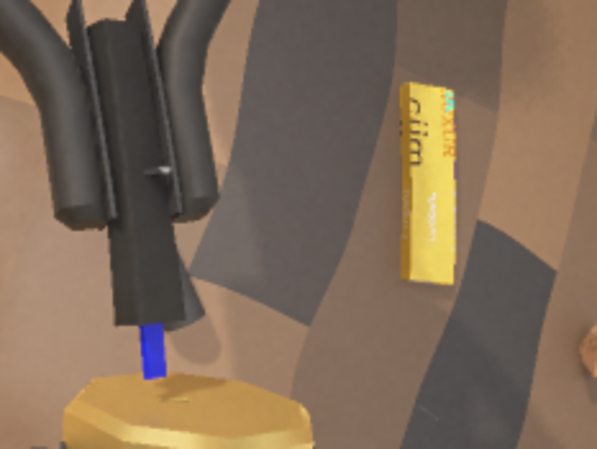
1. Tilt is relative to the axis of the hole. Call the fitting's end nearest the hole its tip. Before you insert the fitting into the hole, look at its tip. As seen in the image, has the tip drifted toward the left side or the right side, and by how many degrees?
The right side, 9 degrees
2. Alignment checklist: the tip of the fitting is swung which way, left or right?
right
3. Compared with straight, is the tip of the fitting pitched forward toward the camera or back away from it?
The tip is pitched forward toward the camera.
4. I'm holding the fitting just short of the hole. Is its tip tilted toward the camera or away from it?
Toward the camera.
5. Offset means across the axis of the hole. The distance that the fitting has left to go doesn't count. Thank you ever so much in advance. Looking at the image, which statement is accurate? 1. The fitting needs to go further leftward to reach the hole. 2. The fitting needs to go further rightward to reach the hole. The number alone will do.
2
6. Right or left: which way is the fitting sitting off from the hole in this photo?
left
